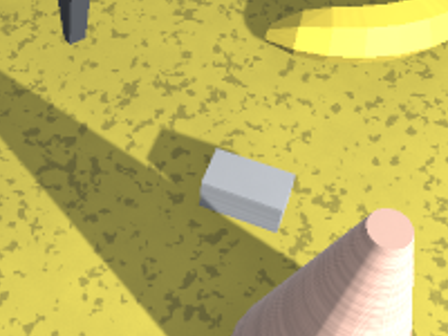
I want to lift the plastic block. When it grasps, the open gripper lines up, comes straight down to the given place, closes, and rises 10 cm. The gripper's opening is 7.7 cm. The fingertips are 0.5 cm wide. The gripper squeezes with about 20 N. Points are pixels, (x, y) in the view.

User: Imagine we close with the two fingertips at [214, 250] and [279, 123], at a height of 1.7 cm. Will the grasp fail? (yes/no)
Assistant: no
